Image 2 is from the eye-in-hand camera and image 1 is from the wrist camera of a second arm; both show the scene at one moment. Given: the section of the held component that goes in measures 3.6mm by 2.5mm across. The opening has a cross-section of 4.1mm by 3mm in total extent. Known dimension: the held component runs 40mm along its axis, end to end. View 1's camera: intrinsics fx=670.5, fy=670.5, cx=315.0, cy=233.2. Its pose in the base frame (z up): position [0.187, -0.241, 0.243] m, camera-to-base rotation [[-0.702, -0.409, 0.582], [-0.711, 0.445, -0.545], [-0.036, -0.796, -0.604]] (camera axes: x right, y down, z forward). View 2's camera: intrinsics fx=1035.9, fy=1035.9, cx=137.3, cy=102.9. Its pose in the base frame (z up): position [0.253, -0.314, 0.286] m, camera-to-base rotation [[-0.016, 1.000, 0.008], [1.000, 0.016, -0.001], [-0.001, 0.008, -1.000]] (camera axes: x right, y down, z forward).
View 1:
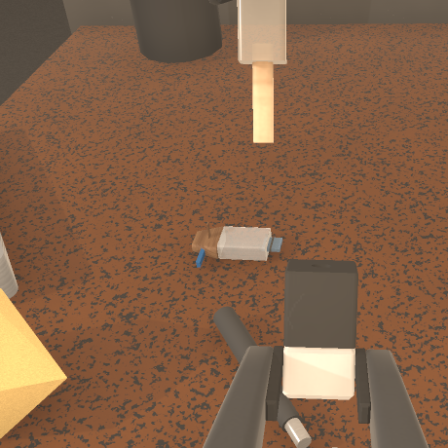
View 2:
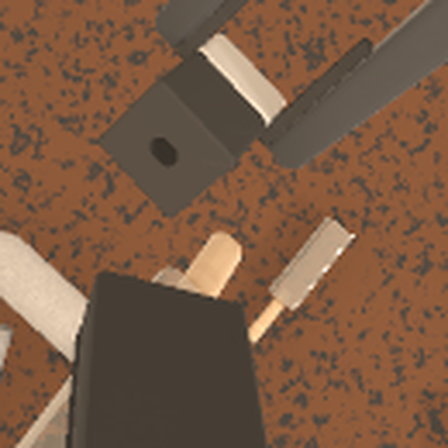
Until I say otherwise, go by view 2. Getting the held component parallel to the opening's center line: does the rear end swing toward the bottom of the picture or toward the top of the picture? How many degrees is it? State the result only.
1 degree up
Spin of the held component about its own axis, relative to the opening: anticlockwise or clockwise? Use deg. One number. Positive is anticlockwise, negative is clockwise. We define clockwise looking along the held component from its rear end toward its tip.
2
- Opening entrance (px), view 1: [321, 265]
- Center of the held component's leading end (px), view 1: [263, 142]
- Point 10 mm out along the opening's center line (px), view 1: [323, 215]
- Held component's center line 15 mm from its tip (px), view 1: [262, 54]
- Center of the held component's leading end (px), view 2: [226, 247]
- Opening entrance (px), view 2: [163, 151]
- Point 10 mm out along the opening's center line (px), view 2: [132, 181]
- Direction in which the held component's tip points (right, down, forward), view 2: [0.37, -0.32, 0.87]
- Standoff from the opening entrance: 24 mm
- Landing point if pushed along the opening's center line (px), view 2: [288, 161]
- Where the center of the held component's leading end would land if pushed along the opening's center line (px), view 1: [261, 276]
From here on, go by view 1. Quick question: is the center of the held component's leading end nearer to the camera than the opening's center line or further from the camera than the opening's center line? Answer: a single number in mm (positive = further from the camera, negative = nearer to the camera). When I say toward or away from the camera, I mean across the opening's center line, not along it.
-11
